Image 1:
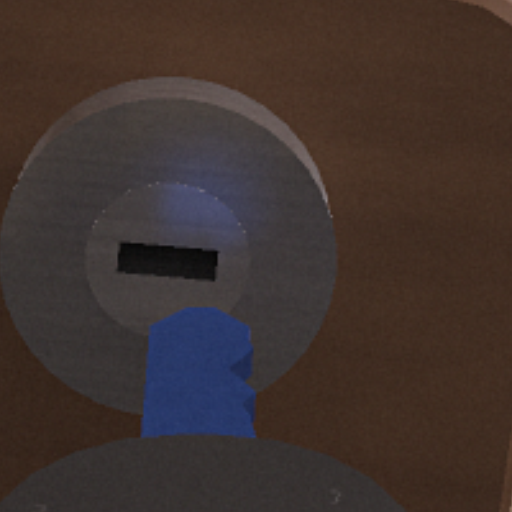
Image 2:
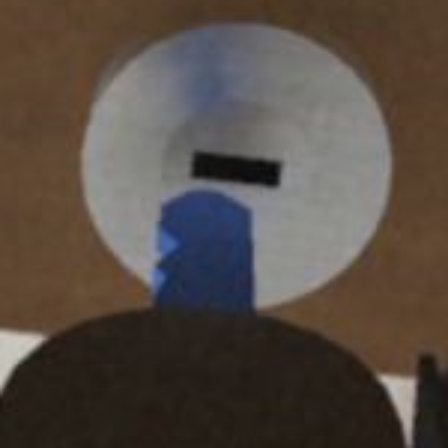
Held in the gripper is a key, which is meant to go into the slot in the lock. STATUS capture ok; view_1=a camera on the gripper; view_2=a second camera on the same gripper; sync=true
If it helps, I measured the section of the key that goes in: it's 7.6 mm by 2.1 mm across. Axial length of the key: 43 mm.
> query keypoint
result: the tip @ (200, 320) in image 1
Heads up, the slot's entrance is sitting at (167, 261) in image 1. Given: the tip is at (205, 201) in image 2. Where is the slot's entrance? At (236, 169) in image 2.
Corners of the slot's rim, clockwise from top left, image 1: (119, 241), (218, 250), (215, 281), (116, 272)
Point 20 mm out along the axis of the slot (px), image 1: (157, 377)
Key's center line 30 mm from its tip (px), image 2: (197, 443)
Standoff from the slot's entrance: 8.2 mm
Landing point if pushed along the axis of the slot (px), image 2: (205, 154)
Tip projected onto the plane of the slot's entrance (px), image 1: (201, 276)

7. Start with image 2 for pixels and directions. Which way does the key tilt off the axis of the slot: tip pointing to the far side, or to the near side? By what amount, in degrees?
Far side, 2°

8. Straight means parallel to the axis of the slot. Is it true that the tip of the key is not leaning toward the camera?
Yes

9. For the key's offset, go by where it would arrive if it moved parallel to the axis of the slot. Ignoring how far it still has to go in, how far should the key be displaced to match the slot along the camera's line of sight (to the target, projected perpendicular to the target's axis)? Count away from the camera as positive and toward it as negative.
+1.5 mm

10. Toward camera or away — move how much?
1.5 mm away from the camera.

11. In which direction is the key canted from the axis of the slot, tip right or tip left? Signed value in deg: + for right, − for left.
0

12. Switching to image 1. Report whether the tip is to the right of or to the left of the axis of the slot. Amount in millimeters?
Right, 2.9 mm

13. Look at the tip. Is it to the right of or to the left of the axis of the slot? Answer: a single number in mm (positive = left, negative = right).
-2.9

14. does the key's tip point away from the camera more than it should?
no

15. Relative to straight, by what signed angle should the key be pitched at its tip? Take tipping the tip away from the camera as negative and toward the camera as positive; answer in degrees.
-2°
